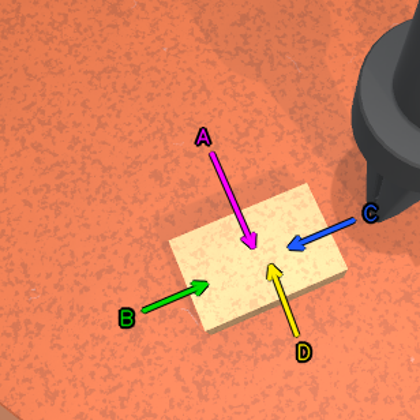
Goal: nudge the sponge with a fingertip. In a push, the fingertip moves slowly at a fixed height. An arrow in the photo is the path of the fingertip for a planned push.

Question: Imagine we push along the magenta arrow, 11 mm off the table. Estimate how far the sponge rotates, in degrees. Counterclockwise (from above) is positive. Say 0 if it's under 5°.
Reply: 0
